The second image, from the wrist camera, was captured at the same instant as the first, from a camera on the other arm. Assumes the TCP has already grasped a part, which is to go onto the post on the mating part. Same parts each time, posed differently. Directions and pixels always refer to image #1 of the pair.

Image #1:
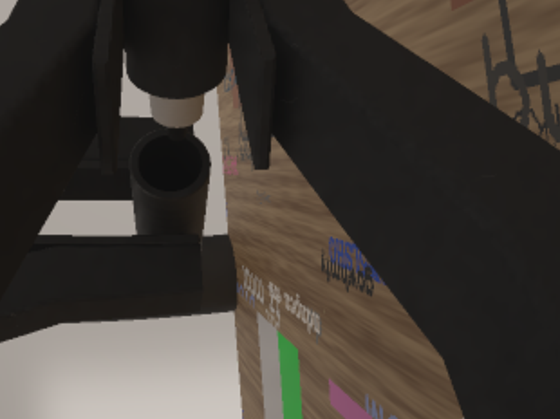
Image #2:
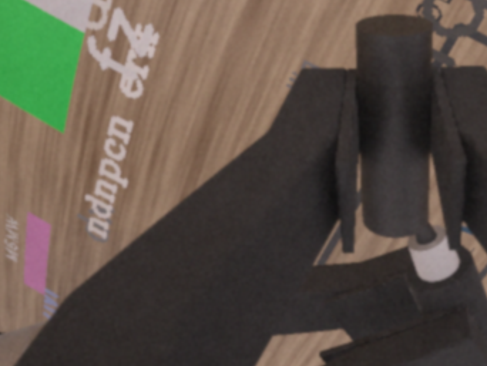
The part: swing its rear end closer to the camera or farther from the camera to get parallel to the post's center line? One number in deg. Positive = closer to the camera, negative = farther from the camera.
18.4

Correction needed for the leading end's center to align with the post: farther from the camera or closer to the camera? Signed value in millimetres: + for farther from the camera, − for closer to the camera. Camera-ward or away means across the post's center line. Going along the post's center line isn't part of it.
4.6

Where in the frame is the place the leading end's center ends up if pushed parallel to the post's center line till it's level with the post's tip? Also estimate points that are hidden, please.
[169, 153]

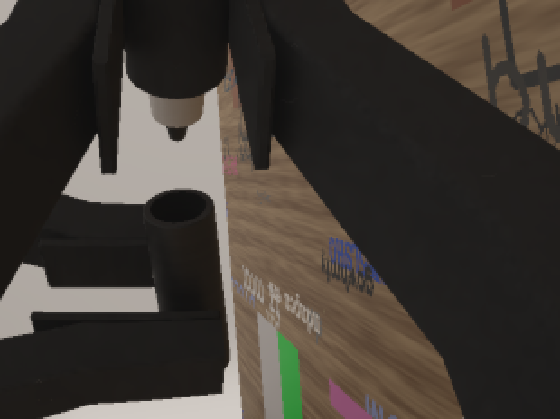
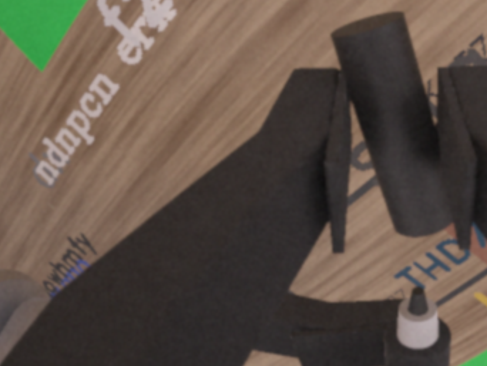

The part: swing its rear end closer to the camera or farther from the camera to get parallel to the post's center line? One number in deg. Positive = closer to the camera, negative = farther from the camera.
-15.3

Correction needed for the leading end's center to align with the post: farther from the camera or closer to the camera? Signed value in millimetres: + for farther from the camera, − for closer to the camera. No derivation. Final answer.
-1.6

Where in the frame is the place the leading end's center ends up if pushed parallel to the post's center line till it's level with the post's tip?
[177, 129]

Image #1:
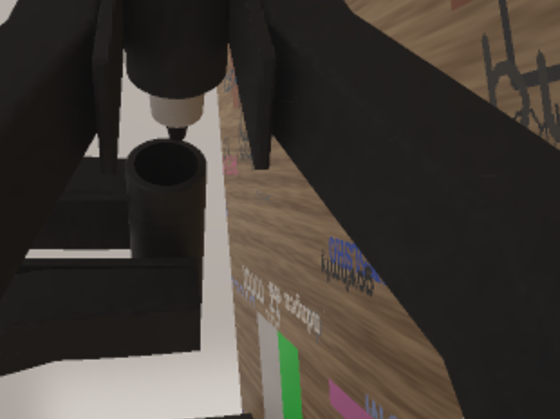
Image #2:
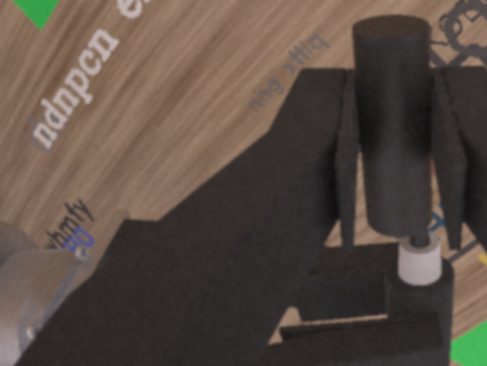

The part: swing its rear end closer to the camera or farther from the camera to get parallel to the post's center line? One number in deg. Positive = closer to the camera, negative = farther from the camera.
-1.6

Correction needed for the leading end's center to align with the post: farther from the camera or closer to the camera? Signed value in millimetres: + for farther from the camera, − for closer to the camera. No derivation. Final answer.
4.6

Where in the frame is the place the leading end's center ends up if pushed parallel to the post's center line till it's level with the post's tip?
[165, 153]

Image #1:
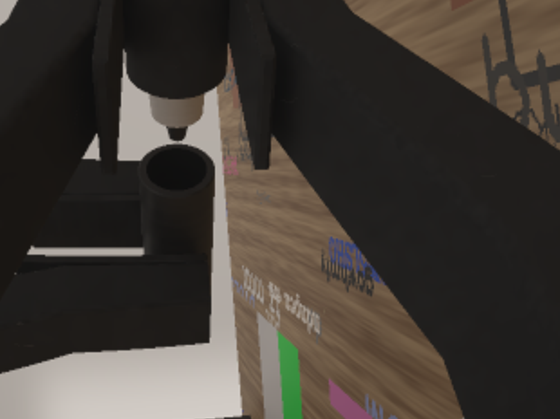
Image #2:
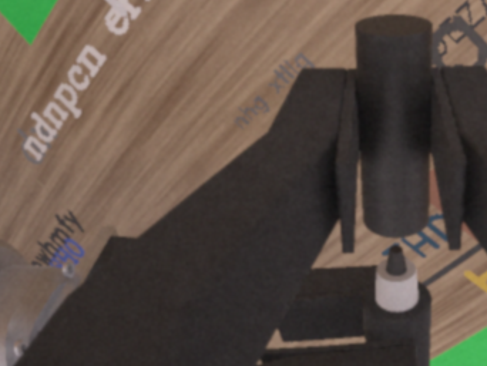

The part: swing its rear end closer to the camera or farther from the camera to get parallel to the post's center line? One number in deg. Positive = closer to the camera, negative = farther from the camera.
-0.2

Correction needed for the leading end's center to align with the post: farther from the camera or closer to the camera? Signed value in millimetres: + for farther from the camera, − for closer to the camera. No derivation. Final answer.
-0.1

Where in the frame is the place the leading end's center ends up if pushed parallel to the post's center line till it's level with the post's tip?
[176, 135]

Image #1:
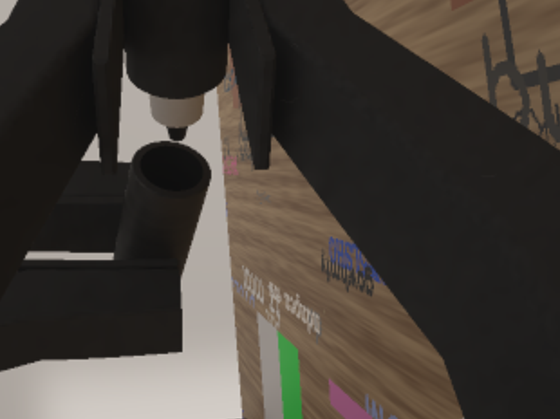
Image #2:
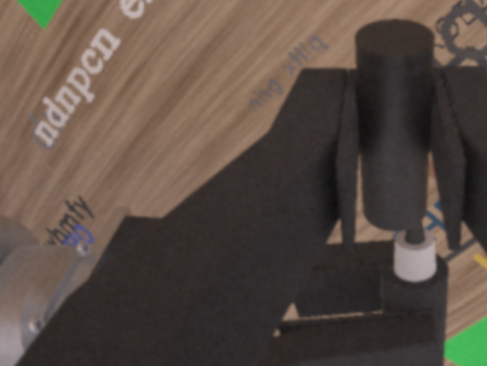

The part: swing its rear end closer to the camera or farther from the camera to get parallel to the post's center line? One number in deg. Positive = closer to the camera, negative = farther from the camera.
-0.1

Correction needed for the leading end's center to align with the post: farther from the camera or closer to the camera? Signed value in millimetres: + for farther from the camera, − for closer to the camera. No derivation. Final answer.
4.7

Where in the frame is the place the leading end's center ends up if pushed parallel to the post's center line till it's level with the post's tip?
[171, 153]
